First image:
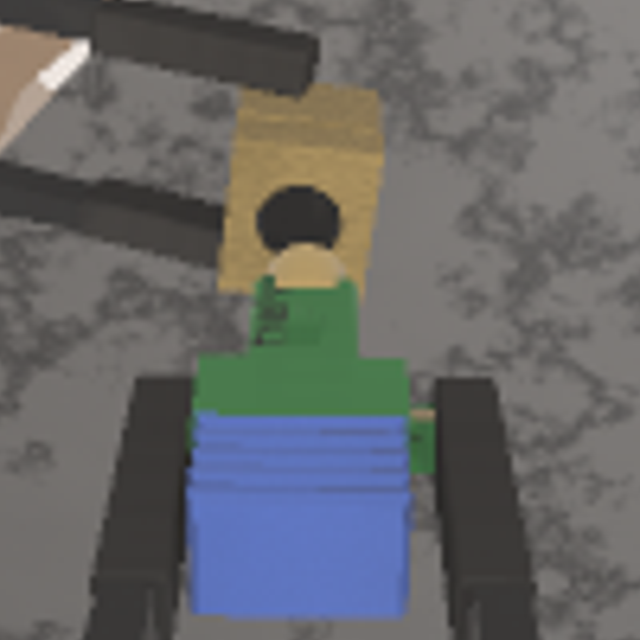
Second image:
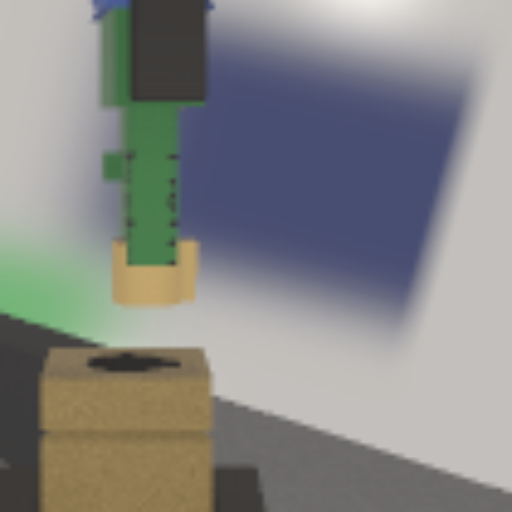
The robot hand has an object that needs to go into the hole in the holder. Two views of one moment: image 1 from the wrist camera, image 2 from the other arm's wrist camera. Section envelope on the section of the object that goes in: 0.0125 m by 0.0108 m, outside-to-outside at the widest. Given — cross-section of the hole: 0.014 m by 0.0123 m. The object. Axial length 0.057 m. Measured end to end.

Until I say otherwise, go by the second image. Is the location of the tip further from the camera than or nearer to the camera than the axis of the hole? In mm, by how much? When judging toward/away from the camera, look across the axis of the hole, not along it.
1.5 mm further

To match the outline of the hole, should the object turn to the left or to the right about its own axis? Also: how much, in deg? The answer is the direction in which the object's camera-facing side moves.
6° left
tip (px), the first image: x=305, y=276
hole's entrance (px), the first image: x=299, y=223
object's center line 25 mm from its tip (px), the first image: x=303, y=381
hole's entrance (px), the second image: x=126, y=362
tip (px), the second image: x=147, y=301
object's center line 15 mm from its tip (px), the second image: x=148, y=203
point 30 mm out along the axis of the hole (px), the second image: x=126, y=164
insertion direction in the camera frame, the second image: [0.00, 0.99, 0.13]
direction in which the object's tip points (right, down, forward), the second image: [0.00, 0.99, 0.13]
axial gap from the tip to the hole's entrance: 9.2 mm
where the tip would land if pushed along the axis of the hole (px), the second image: x=147, y=360
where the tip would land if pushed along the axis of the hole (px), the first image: x=306, y=244

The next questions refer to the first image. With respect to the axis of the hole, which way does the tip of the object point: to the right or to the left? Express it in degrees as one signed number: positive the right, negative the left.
0

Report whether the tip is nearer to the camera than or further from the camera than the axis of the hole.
further

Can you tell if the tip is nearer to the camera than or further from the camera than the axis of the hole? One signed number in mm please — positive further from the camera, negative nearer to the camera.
3.3
